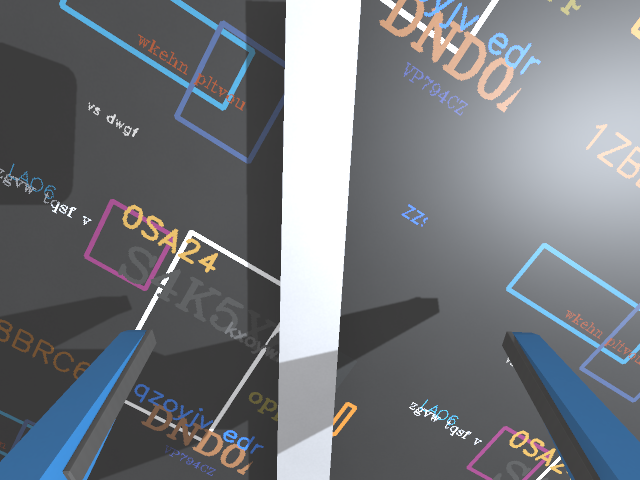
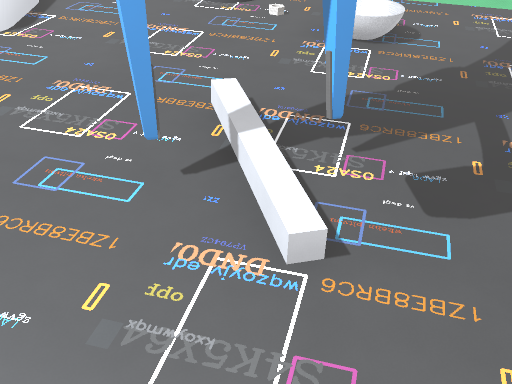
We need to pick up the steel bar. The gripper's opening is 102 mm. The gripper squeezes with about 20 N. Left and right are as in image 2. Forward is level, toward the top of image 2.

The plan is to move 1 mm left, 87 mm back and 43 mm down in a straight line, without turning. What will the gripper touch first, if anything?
The table
